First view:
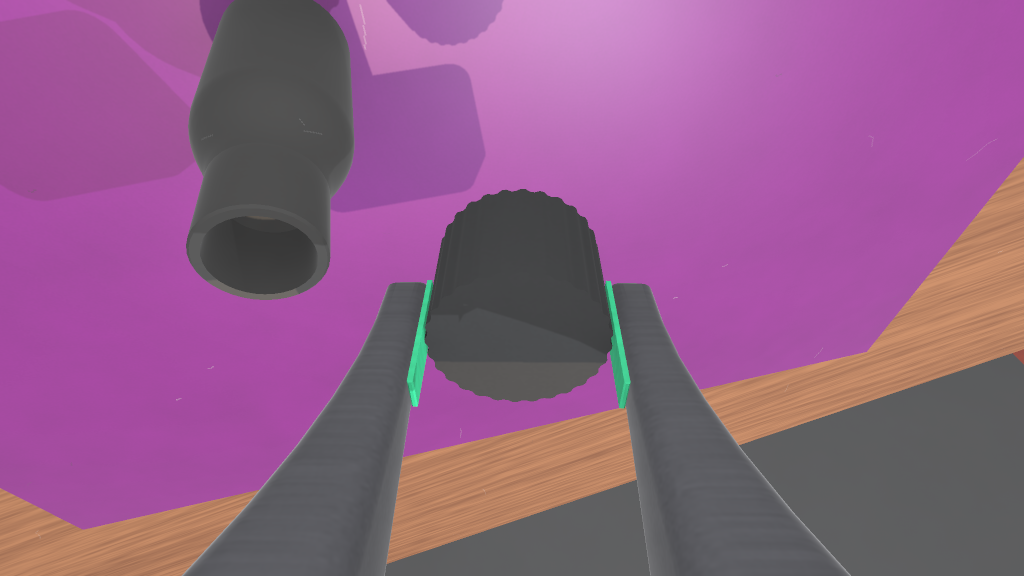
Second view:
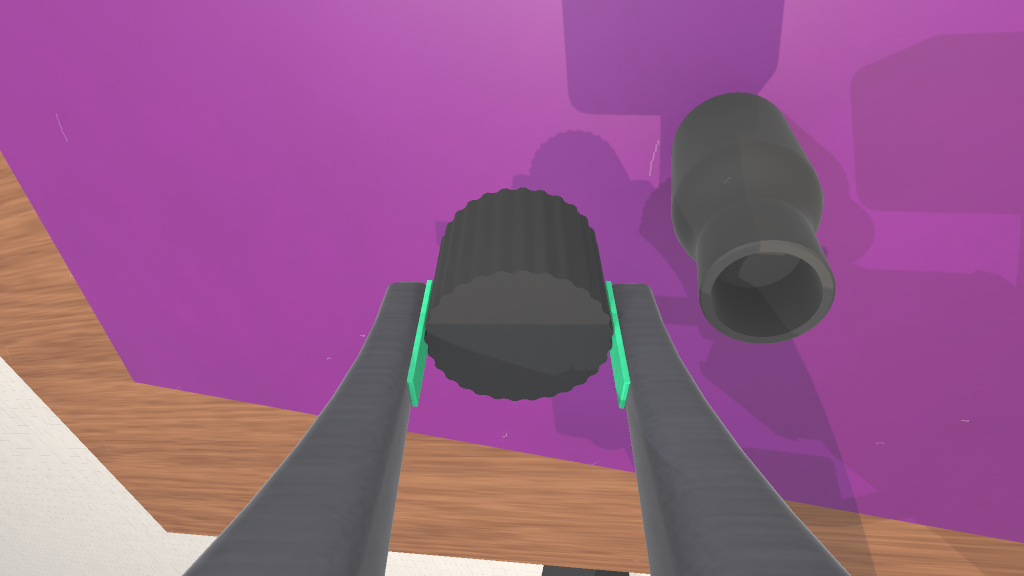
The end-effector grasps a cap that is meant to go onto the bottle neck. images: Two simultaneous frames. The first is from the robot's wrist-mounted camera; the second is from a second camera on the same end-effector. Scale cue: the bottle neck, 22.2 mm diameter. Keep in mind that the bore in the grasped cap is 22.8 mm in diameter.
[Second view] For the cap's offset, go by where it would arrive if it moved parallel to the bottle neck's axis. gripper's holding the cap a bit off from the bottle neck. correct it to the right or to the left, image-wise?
to the right
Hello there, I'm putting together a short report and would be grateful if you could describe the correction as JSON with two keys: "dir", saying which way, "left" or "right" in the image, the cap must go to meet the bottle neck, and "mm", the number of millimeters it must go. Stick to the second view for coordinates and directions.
{"dir": "right", "mm": 43.6}
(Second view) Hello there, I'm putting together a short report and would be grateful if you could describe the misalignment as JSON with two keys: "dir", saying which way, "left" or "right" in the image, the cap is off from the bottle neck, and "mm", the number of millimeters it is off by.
{"dir": "left", "mm": 43.6}
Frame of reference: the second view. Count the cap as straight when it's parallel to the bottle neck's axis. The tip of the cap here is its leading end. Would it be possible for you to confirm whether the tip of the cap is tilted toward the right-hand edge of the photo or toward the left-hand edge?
It is tilted toward the left-hand edge.
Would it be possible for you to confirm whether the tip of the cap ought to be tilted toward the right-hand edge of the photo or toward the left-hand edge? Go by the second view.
It ought to be tilted toward the right-hand edge.
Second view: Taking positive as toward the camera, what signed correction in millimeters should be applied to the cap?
-7.0 mm
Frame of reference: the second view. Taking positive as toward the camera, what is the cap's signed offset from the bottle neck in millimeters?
+7.0 mm
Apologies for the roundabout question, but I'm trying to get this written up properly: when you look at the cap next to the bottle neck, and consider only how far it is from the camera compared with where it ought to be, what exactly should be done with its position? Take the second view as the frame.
Move it farther from the camera
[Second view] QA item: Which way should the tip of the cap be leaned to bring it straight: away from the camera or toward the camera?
The tip should be leaned 8° away from the camera.
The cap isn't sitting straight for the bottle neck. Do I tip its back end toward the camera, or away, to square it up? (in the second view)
Toward
